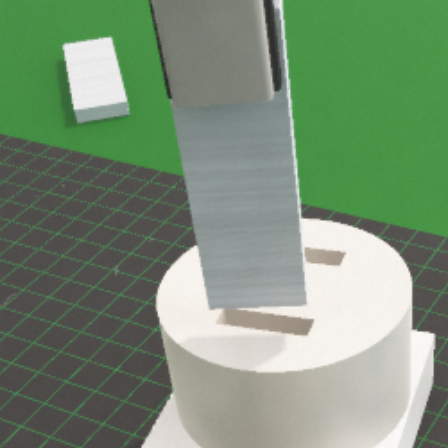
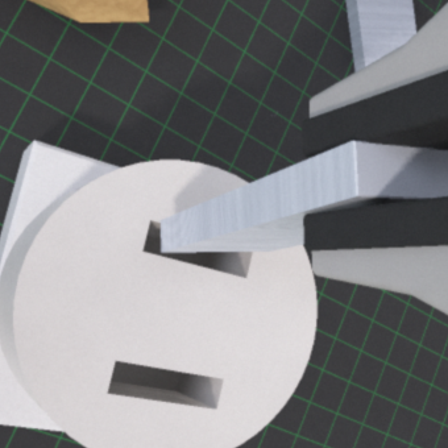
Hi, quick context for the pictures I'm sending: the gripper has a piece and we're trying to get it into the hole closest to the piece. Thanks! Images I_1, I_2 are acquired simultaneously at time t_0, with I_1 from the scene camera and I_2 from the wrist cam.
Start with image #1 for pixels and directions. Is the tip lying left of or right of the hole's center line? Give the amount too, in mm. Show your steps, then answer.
Tip at (258, 299), hole at (264, 321)
Gap along the axis ≈ 8.8 mm
Pushed straight in, it lands at (262, 328)
Its miss has a component of 3.5 px left
Scale that way ≈ 3.98 px/mm
Offset = 3.5 / 3.98 = 0.9 mm
=> 0.9 mm left
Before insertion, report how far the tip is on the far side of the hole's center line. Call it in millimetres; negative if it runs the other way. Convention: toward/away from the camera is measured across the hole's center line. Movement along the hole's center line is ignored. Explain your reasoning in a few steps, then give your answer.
Image #1: tip at (258, 299), hole at (264, 321)
Image #2: tip at (217, 236), hole at (200, 250)
Let g be the gap along the axis, d the offset away from image #1's camera, and s the offset to the right in image #1
s ≈ -0.9 mm
In image #1 it looks 5.4 mm out along the axis: 0.79 g + 0.61 d = 5.4
In image #2 it looks -2.6 mm across the axis (down is positive): 1.0 d + 0.05 s = -2.6
Solving: g = 8.8 mm, d = -2.6 mm
=> -2.6
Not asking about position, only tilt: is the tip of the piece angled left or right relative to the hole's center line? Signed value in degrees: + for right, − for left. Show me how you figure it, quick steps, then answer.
Tip at (258, 299)
50 mm back along its center line: (233, 114)
If it were straight, that would be at (236, 107)
The difference has a component of 4.0 px left
At about 4.78 px/mm, that's 4.0 / 4.78 = 0.8 mm
Its back end leans asin(0.8 / 50) = 1° that way, so its tip points right
=> 1
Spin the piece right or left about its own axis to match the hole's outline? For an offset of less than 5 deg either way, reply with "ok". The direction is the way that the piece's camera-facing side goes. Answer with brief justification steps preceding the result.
Across its tip, its midline runs from (210, 301) to (307, 297)
Matched to the hole, that would run from (213, 293) to (305, 306)
So it's rolled about 15° right
=> Left
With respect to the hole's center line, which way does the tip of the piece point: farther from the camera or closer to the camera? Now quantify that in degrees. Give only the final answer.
3 deg farther
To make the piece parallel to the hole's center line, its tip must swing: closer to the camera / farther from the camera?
Closer
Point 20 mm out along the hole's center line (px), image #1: (257, 254)
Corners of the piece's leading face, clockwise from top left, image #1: (211, 293), (307, 289), (307, 306), (209, 310)
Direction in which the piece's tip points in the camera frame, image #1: [0.07, 0.67, 0.74]
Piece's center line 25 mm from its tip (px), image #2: (268, 222)
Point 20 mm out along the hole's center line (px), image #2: (235, 247)
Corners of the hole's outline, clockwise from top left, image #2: (150, 220), (253, 249), (246, 278), (142, 251)
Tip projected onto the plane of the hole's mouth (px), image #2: (202, 238)
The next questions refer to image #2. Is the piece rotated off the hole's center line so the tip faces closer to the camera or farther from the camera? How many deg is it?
1 deg closer
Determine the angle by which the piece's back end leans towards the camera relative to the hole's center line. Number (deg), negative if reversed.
-1
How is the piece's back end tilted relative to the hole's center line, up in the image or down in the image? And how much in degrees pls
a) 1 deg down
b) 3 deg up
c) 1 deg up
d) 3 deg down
b
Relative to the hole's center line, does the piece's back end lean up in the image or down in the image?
Up
